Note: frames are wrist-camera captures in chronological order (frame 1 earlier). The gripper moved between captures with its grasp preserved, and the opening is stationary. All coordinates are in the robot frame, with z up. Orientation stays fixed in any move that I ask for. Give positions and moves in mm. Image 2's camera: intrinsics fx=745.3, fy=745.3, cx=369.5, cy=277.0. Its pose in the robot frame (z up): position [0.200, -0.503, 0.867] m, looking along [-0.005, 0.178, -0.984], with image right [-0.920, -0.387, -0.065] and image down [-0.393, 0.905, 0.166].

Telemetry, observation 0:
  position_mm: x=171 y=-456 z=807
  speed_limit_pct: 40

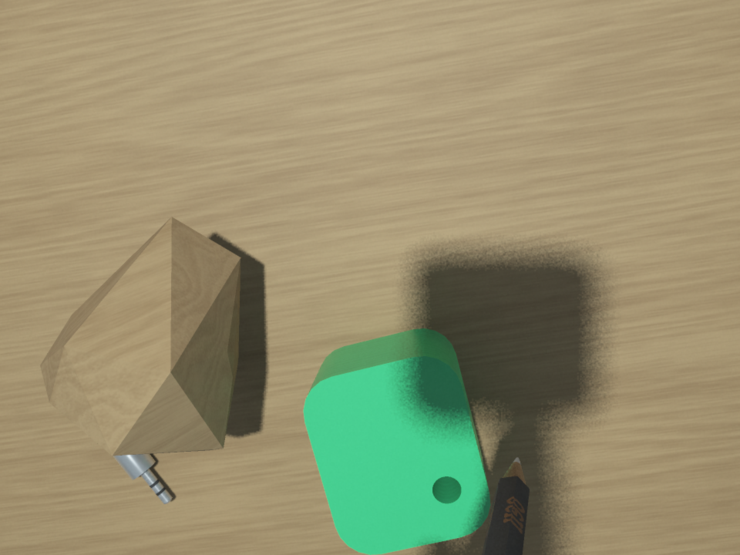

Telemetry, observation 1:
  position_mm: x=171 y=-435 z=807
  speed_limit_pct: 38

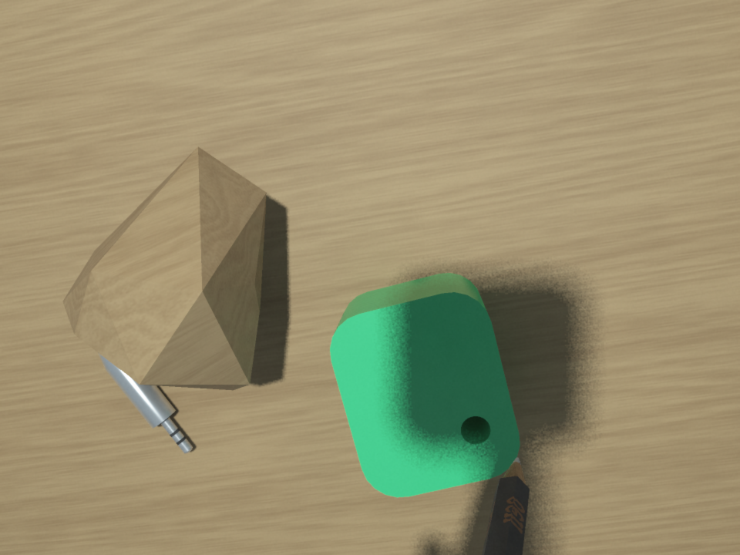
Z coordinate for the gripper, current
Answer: 807 mm
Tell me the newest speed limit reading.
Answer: 38%
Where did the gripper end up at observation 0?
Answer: x=171 y=-456 z=807
